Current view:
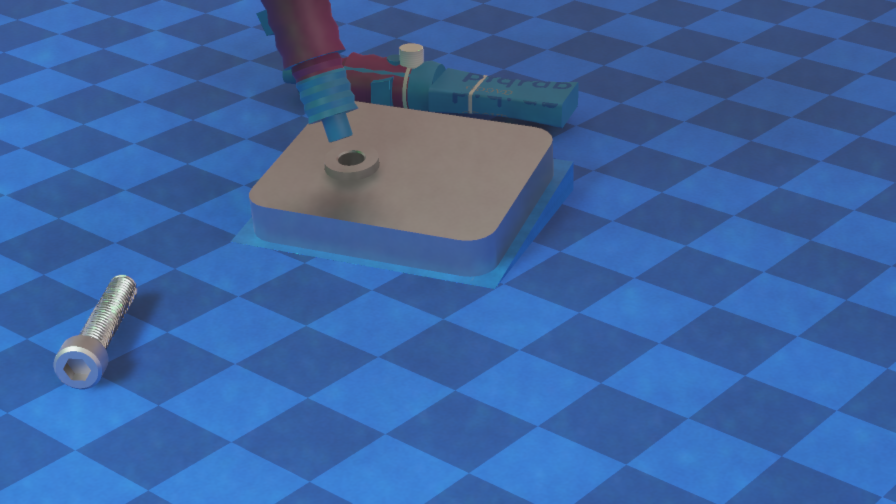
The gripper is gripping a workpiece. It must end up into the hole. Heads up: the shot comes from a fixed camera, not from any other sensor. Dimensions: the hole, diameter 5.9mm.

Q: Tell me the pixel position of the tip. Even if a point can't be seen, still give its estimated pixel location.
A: (341, 138)

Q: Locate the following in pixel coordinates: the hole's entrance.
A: (351, 157)

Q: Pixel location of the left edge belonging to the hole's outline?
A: (337, 159)

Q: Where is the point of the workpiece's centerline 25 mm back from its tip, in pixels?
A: (304, 29)

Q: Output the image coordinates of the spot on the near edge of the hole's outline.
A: (351, 164)

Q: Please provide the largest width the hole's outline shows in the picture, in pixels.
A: 27 px

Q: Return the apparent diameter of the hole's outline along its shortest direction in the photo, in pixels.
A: 14 px

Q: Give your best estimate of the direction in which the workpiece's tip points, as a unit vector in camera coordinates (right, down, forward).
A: [0.31, 0.95, 0.05]

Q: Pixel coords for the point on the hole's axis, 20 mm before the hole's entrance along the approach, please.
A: (342, 78)

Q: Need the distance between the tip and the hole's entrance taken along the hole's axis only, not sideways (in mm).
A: 7 mm

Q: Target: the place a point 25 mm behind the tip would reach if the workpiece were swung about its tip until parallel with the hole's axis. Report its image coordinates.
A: (329, 36)

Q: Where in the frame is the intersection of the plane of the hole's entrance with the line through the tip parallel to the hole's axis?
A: (343, 164)

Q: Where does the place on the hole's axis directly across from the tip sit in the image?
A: (348, 132)

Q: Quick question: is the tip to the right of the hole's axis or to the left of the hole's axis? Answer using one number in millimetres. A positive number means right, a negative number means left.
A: -2

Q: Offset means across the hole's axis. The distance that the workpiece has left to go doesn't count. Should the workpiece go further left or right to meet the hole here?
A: right

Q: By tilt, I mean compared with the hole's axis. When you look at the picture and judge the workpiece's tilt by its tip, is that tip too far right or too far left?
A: The tip is too far right.

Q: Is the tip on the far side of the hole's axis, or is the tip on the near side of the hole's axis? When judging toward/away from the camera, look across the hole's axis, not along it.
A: near side

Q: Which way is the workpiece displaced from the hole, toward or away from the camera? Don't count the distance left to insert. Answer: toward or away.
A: toward

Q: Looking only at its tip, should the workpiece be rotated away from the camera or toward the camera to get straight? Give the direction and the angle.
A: Away from the camera, 32°

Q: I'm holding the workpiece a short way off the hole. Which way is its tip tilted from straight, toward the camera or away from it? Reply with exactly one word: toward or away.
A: toward
